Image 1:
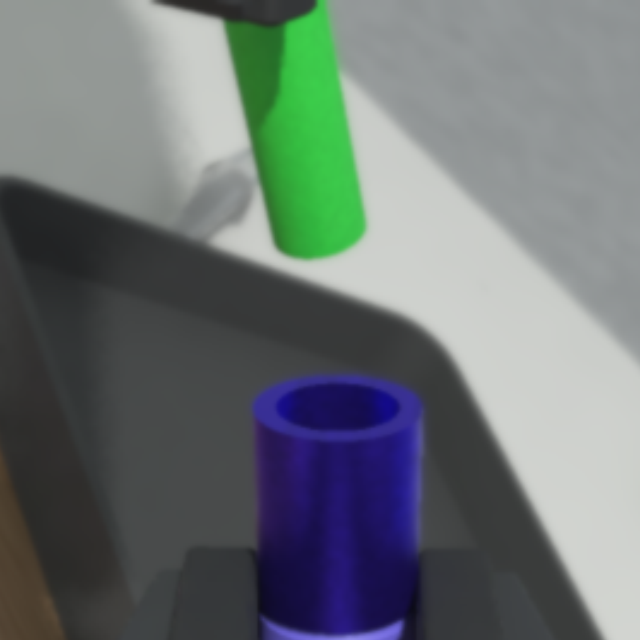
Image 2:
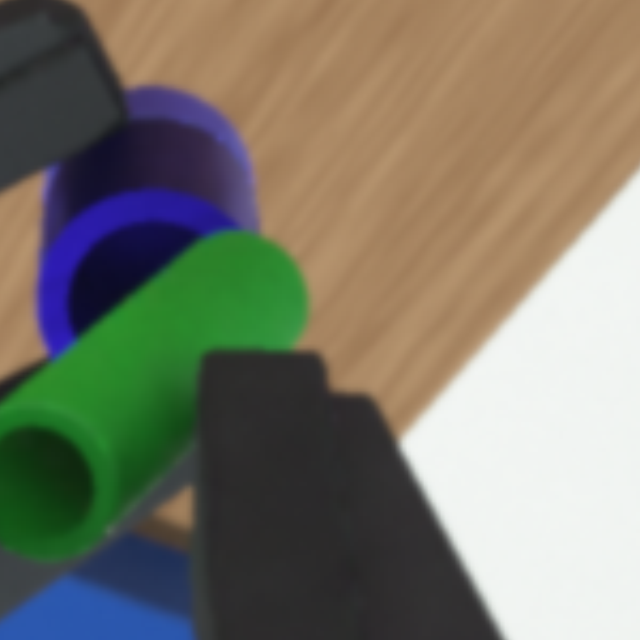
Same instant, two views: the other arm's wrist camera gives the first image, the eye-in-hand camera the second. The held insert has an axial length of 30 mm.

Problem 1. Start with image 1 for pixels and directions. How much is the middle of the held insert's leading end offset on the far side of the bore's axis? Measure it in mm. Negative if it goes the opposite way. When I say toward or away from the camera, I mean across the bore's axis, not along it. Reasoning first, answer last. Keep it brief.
Image 1: tip at (319, 231), bore at (337, 406)
Image 2: tip at (240, 299), bore at (153, 303)
Let g be the gap along the axis, d the offset away from image 1's camera, and s the offset to the right in image 1
s ≈ -1.3 mm
In image 1 it looks 12.5 mm out along the axis: 0.92 g + 0.38 d = 12.5
In image 2 it looks 4.4 mm across the axis (right is positive): 0.9 d + 0.43 s = 4.4
Solving: g = 11.3 mm, d = 5.5 mm
Answer: 5.5
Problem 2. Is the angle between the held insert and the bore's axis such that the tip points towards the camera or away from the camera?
Away
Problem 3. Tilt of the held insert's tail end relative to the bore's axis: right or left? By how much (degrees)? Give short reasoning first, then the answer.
Tip at (319, 231)
10 mm back along its center line: (294, 107)
If it were straight, that would be at (319, 90)
The difference has a component of 24.7 px left
At about 14.39 px/mm, that's 24.7 / 14.39 = 1.7 mm
Its tail end leans asin(1.7 / 10) = 10° that way, so its tip points right
Answer: 10° left
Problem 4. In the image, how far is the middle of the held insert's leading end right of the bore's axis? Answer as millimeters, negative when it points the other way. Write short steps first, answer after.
Tip at (319, 231), bore at (337, 406)
Gap along the axis ≈ 11.3 mm
Pushed straight in, it lands at (320, 378)
Its miss has a component of 17.8 px left
Scale that way ≈ 13.39 px/mm
Offset = 17.8 / 13.39 = 1.3 mm
Answer: -1.3
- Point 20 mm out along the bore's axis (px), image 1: (338, 130)
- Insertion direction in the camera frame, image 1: [-0.01, 0.85, 0.52]
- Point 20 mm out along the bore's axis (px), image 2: (157, 428)
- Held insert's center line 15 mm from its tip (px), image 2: (147, 384)
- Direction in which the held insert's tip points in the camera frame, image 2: [0.33, -0.33, 0.89]
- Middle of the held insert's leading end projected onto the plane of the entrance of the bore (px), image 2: (233, 236)
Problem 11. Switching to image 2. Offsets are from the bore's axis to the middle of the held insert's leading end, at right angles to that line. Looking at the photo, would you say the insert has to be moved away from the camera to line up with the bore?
Yes
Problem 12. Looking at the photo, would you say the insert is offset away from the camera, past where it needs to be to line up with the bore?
No
